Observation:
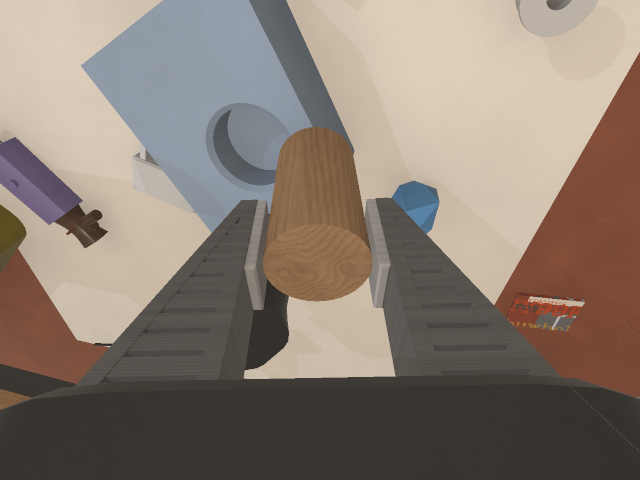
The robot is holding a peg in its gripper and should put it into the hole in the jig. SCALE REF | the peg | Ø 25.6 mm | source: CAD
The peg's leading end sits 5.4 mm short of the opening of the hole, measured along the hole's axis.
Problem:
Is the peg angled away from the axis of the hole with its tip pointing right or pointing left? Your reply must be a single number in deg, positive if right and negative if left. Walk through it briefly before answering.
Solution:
Tip at (316, 163)
30 mm back along its center line: (317, 217)
If it were straight, that would be at (293, 211)
The difference has a component of 23.0 px right
At about 3.57 px/mm, that's 23.0 / 3.57 = 6.4 mm
Its tail end leans asin(6.4 / 30) = 12° that way, so its tip points left
Final answer: -12
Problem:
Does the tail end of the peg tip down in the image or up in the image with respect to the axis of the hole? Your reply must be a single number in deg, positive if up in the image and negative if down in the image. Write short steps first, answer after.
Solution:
Tip at (316, 163)
30 mm back along its center line: (317, 217)
If it were straight, that would be at (293, 211)
The difference has a component of 4.6 px down in the image
At about 3.02 px/mm, that's 4.6 / 3.02 = 1.5 mm
Its tail end leans asin(1.5 / 30) = 3° that way, so its tip points up in the image
Final answer: -3
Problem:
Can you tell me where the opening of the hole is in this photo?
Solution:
(250, 151)
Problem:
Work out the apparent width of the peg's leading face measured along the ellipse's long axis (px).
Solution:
75
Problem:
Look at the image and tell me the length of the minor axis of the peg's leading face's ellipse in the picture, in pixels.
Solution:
67
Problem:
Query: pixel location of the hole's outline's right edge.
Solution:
(290, 154)
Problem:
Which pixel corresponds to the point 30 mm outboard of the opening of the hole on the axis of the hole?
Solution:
(214, 193)
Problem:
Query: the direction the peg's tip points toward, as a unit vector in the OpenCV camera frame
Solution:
[-0.02, -0.66, 0.75]
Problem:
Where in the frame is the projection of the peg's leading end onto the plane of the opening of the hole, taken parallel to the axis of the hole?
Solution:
(319, 156)
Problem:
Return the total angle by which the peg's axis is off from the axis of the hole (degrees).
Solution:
13
